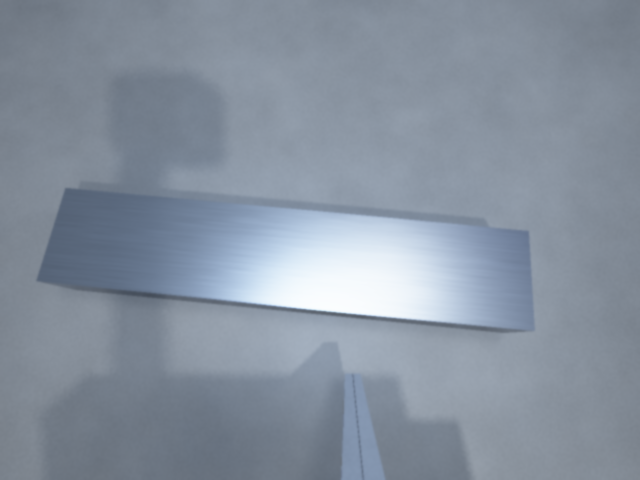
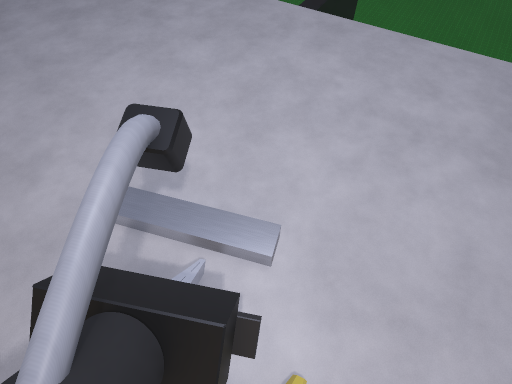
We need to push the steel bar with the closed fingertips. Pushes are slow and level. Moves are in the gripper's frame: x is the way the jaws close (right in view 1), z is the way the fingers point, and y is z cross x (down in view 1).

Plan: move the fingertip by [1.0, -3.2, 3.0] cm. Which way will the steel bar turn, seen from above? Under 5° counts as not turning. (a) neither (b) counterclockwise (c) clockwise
b

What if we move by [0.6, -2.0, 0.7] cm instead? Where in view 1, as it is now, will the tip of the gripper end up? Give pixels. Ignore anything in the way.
[373, 317]

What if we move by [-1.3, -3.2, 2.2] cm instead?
[310, 260]

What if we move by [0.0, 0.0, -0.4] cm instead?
[352, 394]

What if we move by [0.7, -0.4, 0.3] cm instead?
[372, 368]

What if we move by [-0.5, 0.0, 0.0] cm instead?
[335, 384]

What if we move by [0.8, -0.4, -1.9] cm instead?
[388, 434]
